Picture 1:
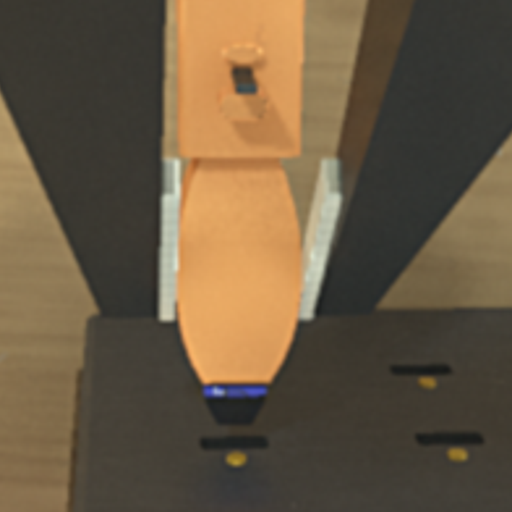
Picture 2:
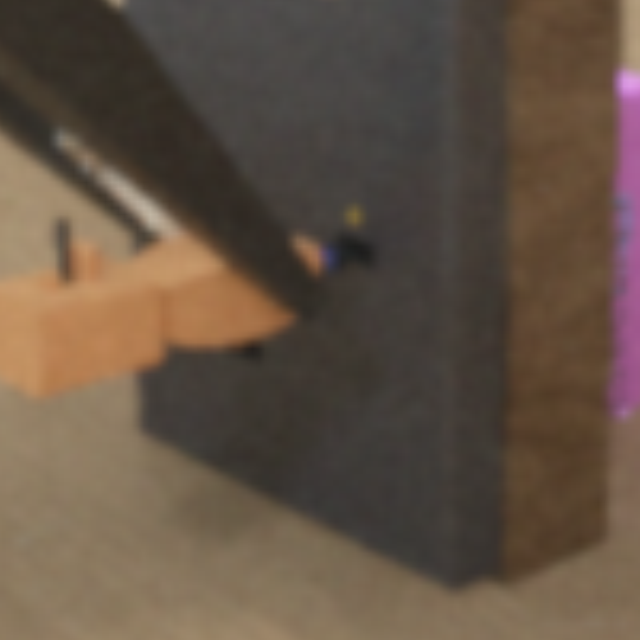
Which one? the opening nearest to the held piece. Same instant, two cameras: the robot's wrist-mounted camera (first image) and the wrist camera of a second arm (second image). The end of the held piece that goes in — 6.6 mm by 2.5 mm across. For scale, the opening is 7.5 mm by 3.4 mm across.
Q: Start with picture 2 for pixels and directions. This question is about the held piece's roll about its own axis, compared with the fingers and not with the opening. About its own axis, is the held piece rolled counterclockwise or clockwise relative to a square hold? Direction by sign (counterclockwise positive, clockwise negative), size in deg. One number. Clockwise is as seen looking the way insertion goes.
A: 0
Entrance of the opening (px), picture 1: (234, 442)
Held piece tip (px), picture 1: (234, 422)
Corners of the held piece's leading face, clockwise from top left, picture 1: (217, 420), (250, 419), (251, 425), (217, 425)
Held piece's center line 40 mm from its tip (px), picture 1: (238, 53)
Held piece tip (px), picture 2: (340, 252)
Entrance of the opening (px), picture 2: (356, 250)
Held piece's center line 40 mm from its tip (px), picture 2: (61, 327)
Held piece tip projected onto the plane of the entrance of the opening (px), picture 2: (356, 248)
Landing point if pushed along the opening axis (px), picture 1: (234, 443)
